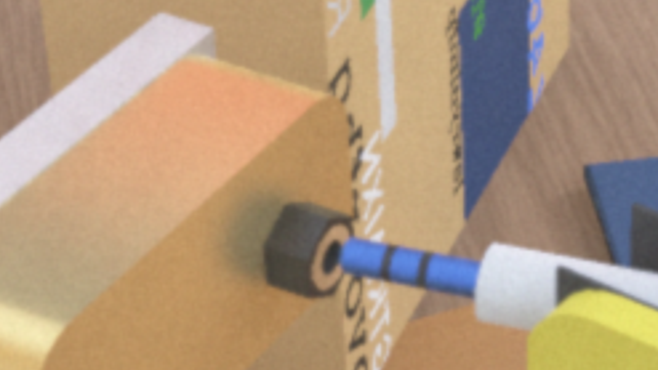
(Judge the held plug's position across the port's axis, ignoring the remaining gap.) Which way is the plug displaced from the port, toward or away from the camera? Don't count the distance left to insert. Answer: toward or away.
toward
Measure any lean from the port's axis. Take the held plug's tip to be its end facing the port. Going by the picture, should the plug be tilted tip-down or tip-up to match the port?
tip-up
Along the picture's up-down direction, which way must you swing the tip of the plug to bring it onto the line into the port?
Upward
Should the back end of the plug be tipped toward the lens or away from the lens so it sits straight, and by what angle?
Toward the lens, 8°
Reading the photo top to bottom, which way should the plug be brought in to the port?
Toward the bottom
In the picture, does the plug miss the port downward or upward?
It misses upward in the picture.
